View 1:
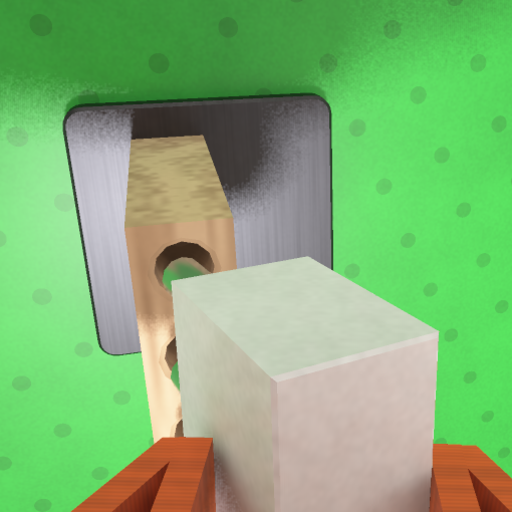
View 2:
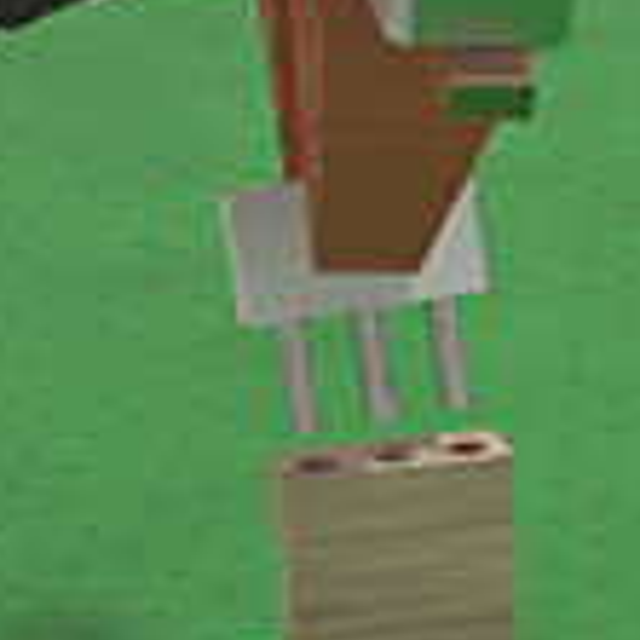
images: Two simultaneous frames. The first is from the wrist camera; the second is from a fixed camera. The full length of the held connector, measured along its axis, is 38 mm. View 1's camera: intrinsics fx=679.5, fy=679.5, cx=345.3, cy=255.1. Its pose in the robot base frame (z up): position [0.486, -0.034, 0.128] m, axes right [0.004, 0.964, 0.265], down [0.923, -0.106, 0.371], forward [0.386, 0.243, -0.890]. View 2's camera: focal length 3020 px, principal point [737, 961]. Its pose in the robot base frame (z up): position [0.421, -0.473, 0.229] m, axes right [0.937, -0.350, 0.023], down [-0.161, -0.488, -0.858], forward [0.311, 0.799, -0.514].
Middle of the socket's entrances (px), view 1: [193, 357]
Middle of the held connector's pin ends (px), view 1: [190, 372]
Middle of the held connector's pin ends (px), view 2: [381, 420]
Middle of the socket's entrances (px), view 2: [391, 453]
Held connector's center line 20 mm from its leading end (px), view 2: [360, 291]
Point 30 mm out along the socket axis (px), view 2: [384, 268]
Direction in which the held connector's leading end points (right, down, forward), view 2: [0.13, 0.95, 0.29]
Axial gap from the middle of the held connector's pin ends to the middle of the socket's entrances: 5.9 mm
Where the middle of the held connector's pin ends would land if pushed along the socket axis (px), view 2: [383, 456]
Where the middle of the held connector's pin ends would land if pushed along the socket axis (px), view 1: [187, 347]
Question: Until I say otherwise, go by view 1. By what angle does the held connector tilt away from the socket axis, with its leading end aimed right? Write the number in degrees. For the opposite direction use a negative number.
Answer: -16
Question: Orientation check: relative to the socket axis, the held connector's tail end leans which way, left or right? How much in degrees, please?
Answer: Right, 16°
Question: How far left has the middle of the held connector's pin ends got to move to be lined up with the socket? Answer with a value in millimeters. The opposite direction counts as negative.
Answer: -0.6
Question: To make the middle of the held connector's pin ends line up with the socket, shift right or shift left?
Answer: Right
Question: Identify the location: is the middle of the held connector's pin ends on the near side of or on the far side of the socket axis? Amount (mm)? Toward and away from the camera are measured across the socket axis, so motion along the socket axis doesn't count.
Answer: Near side, 1.5 mm
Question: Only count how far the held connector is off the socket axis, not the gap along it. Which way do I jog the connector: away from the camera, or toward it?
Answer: away
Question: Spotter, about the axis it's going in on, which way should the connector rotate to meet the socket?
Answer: Counterclockwise
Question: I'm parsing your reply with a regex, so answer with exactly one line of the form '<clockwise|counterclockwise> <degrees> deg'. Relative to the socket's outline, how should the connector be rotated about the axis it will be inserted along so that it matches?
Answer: counterclockwise 2 deg
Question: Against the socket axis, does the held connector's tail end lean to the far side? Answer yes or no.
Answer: No
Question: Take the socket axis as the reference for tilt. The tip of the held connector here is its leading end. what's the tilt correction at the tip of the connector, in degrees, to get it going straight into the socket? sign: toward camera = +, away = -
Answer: +3°
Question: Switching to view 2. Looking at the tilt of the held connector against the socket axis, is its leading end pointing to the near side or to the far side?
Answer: Near side
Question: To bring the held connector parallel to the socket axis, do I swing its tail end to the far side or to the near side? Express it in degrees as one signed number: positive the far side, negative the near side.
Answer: -15
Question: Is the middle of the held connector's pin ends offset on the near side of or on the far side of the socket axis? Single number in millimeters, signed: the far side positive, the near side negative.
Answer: -1.0
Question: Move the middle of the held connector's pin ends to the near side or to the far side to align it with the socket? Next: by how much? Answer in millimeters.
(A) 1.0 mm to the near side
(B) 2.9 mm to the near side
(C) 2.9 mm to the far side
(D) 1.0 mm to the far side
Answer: D
